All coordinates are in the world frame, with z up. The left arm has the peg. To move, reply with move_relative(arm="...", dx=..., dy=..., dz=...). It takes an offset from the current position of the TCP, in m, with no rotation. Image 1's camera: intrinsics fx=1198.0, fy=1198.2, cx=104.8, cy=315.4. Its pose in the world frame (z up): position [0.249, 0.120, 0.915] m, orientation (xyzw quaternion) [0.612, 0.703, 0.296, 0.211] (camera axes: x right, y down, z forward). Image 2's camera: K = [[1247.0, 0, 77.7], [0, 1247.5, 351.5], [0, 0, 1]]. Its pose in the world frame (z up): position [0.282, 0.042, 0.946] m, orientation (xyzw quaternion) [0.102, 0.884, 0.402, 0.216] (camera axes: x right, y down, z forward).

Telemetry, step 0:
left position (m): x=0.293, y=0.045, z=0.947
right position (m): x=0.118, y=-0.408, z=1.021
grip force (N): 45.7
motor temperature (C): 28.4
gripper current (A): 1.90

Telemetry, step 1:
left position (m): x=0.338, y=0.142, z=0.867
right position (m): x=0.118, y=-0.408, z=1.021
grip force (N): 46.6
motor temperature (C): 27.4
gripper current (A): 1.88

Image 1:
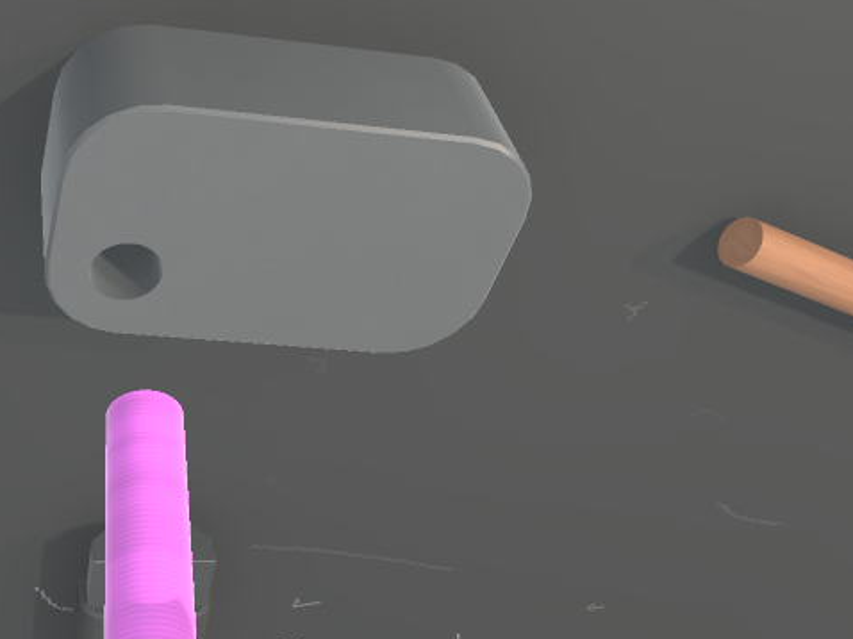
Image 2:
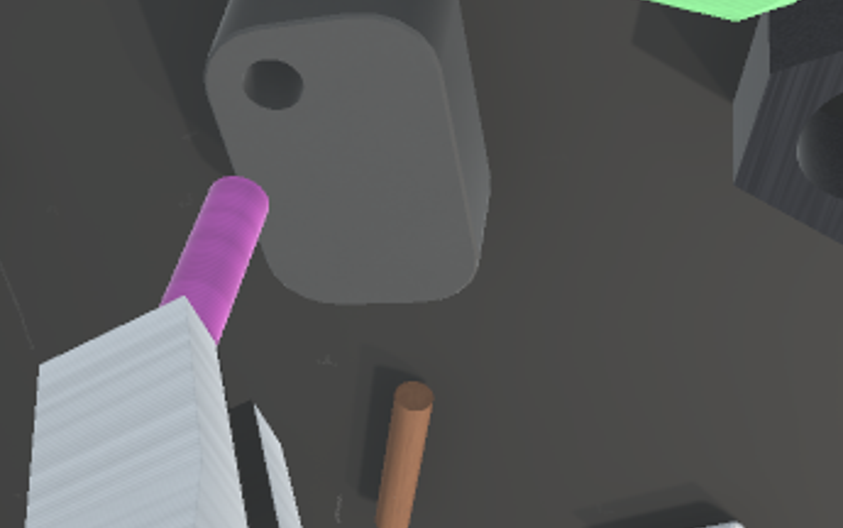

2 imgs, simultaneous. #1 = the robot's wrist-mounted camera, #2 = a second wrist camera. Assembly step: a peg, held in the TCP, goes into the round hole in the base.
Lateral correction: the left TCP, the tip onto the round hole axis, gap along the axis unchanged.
move_relative(arm="left", dx=0.001, dy=0.000, dz=0.000)

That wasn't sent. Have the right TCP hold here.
move_relative(arm="right", dx=0.000, dy=0.000, dz=0.000)
